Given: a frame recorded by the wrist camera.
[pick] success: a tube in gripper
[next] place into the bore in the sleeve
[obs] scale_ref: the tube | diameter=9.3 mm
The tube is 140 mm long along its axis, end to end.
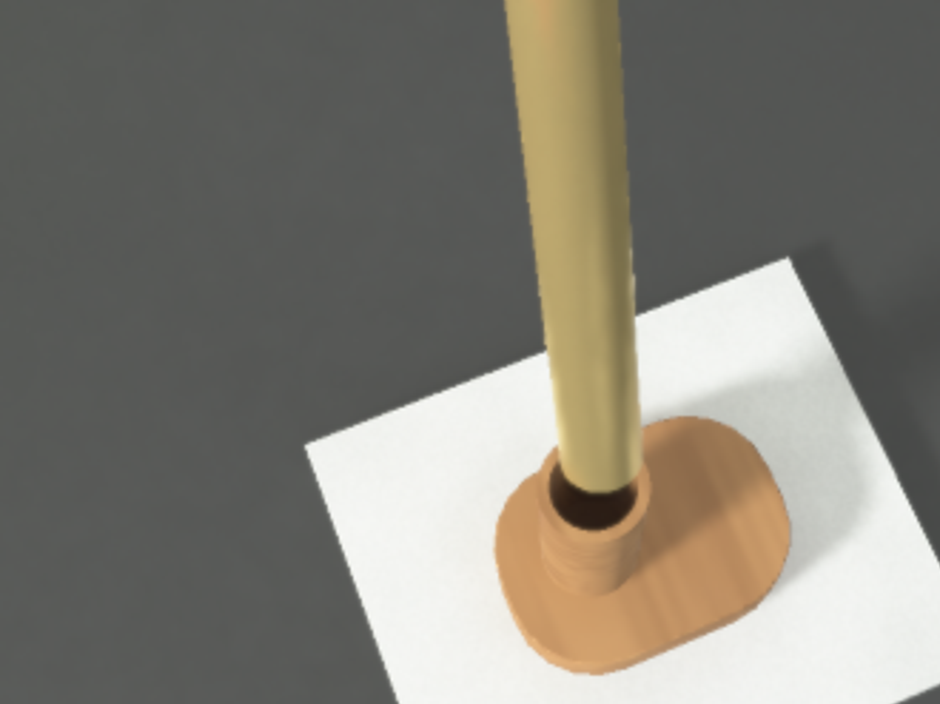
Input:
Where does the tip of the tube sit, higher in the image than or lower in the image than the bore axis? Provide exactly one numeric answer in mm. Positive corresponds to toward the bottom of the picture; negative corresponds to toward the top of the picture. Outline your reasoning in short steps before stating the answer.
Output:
Tip at (601, 457), bore at (593, 486)
Gap along the axis ≈ 3.3 mm
Pushed straight in, it lands at (601, 465)
Its miss has a component of 21.8 px toward the top of the picture
Scale that way ≈ 8.63 px/mm
Offset = 21.8 / 8.63 = 2.5 mm
Answer: -2.5
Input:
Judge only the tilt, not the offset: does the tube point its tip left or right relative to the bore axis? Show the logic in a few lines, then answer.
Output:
Tip at (601, 457)
50 mm back along its center line: (573, 135)
If it were straight, that would be at (612, 297)
The difference has a component of 40.3 px left
At about 11.54 px/mm, that's 40.3 / 11.54 = 3.5 mm
Its back end leans asin(3.5 / 50) = 4° that way, so its tip points right
Answer: right
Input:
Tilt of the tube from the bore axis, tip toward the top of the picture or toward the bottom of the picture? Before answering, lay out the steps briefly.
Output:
Tip at (601, 457)
50 mm back along its center line: (573, 135)
If it were straight, that would be at (612, 297)
The difference has a component of 174.6 px toward the top of the picture
At about 10.57 px/mm, that's 174.6 / 10.57 = 16.5 mm
Its back end leans asin(16.5 / 50) = 19° that way, so its tip points toward the bottom of the picture
Answer: down
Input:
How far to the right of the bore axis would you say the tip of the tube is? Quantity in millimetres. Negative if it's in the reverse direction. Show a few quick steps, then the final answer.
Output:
Tip at (601, 457), bore at (593, 486)
Gap along the axis ≈ 3.3 mm
Pushed straight in, it lands at (601, 465)
Its miss has a component of 7.3 px right
Scale that way ≈ 8.85 px/mm
Offset = 7.3 / 8.85 = 0.8 mm
Answer: +0.8
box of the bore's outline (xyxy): [548, 443, 638, 531]
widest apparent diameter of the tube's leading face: 83 px
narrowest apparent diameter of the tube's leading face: 68 px
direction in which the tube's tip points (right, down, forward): [0.04, 0.66, 0.75]
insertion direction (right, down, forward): [-0.04, 0.38, 0.92]
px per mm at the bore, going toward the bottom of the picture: 8.7
